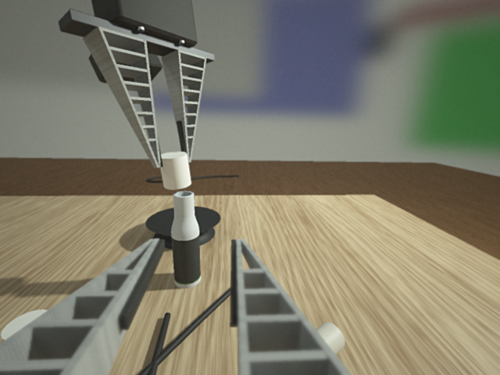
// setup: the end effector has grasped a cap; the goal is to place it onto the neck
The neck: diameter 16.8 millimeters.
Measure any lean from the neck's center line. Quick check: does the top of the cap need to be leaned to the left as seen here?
No.
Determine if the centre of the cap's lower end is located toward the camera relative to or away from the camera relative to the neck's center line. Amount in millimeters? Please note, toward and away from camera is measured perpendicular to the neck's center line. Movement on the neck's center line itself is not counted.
Hard to tell from this view: probably between 4 mm away and 16 mm away. I'd look again from closer, or from another side.
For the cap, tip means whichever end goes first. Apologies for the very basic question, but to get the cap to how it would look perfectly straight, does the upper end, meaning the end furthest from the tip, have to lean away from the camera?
Yes
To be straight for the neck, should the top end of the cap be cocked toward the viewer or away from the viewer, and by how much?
Away from the viewer, 5°
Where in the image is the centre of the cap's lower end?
(177, 184)
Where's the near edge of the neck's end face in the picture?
(183, 197)
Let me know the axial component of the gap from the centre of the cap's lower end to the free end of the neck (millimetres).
6
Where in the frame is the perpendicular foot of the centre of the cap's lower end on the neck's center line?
(183, 186)
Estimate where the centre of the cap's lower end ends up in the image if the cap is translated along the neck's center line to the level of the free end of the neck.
(178, 191)
